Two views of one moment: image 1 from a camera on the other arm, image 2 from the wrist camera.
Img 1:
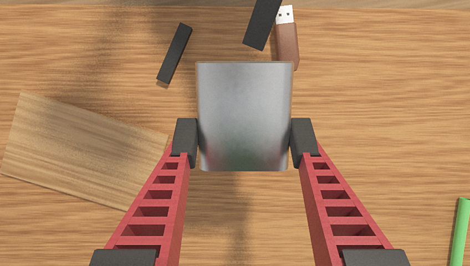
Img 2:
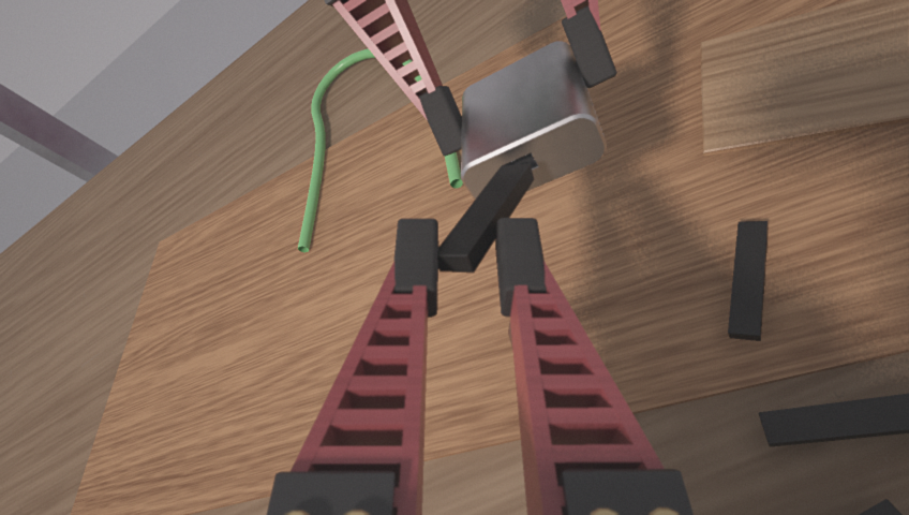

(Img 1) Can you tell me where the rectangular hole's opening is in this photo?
(252, 61)
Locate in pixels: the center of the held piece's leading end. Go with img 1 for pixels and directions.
(252, 46)
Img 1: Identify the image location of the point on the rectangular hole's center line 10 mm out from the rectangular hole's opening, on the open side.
(252, 35)
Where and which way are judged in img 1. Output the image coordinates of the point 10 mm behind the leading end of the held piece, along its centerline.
(262, 21)
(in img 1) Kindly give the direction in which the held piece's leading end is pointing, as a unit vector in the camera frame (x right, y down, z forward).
[-0.32, 0.81, 0.49]
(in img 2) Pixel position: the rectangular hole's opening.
(519, 166)
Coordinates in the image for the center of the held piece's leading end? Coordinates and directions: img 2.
(517, 172)
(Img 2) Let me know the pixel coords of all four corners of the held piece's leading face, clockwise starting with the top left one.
(500, 165), (530, 163), (534, 179), (505, 181)
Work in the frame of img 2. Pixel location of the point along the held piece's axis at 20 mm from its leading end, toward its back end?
(489, 212)
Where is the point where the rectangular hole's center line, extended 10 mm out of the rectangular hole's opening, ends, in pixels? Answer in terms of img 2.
(522, 188)
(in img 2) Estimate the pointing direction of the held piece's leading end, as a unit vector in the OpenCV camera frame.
[0.42, -0.59, 0.68]
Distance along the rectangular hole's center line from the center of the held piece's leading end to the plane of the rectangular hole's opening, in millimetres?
6 mm
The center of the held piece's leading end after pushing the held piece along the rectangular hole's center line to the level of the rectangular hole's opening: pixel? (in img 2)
(516, 160)
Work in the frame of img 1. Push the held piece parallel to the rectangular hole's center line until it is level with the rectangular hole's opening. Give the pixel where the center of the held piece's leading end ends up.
(252, 61)
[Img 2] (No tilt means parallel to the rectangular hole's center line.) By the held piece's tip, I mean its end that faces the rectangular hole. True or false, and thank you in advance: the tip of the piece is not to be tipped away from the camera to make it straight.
True
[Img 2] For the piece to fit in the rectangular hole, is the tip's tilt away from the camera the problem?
Yes
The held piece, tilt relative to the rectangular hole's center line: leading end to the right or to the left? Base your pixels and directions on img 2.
Right
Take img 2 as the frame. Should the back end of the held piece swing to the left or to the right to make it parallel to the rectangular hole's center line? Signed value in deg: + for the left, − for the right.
-22.8
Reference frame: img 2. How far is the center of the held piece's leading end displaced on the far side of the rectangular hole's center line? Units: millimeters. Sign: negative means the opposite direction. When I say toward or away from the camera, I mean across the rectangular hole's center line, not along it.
-2
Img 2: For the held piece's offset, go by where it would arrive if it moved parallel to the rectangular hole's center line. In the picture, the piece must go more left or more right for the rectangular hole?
More right
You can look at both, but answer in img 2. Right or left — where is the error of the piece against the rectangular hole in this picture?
Left
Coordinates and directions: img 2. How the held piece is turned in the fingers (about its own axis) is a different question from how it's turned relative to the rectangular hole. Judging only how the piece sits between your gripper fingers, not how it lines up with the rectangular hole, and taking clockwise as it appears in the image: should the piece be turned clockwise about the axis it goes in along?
Yes
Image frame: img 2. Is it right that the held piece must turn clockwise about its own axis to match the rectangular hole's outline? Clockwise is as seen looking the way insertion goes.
No
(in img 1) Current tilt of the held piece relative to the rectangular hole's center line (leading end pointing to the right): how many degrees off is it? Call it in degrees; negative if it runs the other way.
-19.7
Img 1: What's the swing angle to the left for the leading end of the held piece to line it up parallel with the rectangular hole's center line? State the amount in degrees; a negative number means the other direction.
-19.7
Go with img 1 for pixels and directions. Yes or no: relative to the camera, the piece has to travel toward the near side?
No
